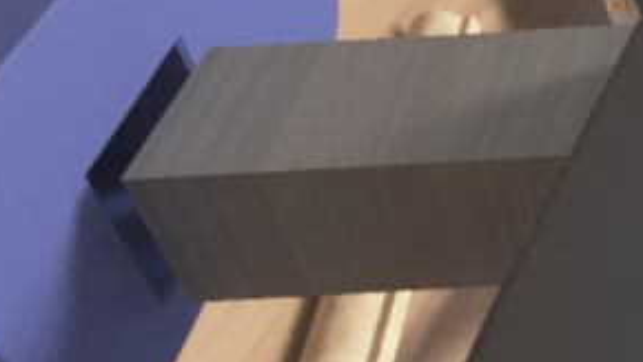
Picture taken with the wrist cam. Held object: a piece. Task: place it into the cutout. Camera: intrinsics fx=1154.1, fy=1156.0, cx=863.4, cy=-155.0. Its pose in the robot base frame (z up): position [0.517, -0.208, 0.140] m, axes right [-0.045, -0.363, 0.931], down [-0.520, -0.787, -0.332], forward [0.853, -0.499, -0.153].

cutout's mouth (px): (172, 168)
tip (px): (199, 172)
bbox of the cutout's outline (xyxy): [89, 41, 239, 301]
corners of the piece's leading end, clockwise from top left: (208, 47), (263, 166), (190, 303), (121, 179)
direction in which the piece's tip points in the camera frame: [-1.00, 0.05, 0.00]
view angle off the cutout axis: 60°
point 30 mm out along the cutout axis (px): (449, 147)
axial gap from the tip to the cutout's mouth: 3.9 mm
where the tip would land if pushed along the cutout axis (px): (162, 175)

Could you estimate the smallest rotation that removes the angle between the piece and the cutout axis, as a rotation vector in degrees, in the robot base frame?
[-1, 1, 0]

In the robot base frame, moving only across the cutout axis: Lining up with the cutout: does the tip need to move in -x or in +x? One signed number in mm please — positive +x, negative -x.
1.6

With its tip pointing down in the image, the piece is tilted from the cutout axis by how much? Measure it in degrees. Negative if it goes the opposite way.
-1

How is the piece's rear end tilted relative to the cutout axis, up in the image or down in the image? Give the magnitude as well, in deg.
down, 1°

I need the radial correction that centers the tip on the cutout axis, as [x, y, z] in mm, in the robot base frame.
[1.6, -0.7, -0.2]

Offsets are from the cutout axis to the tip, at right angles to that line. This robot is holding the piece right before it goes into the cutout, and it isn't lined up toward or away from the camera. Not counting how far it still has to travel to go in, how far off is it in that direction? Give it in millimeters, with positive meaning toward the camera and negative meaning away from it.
+1.7 mm

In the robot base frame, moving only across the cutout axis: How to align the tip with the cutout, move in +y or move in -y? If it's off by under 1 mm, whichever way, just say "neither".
neither
